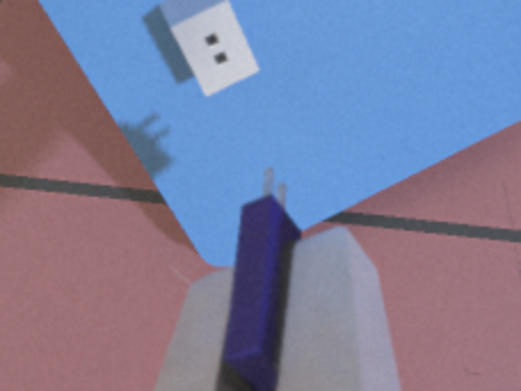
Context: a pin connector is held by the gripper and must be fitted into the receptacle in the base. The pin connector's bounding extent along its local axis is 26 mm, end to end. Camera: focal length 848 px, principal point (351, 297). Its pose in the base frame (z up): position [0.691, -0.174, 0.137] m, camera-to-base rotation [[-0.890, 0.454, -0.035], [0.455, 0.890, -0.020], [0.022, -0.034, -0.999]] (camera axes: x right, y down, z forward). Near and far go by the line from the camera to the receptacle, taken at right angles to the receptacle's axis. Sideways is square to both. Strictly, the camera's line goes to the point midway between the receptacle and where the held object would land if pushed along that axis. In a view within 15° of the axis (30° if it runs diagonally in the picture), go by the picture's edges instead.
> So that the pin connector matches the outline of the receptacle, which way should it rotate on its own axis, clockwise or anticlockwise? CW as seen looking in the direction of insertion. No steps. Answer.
Clockwise

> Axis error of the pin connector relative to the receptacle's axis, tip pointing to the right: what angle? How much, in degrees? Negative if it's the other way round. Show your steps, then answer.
Tip at (275, 177)
20 mm back along its center line: (263, 323)
If it were straight, that would be at (338, 294)
The difference has a component of 80.3 px to the left
At about 10.89 px/mm, that's 80.3 / 10.89 = 7.4 mm
Its tail end leans asin(7.4 / 20) = 22° that way, so its tip points to the right
Answer: 22

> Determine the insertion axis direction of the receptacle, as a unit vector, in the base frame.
[0.00, -0.74, -0.68]

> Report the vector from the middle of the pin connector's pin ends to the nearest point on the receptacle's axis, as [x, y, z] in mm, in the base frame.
[-0.8, -4.5, 4.9]

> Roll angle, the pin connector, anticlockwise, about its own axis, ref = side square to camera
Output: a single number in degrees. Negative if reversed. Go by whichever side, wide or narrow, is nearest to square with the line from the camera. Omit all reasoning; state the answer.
35

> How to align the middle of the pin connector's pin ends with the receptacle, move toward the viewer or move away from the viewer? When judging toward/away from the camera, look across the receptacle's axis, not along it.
Toward

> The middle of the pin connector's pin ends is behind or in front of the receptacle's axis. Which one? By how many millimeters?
Behind, 6.7 mm
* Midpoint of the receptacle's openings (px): (216, 49)
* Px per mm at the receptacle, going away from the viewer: 8.0
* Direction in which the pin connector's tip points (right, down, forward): [0.00, -0.76, 0.65]
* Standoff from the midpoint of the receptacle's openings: 18.1 mm
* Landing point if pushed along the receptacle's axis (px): (233, 98)
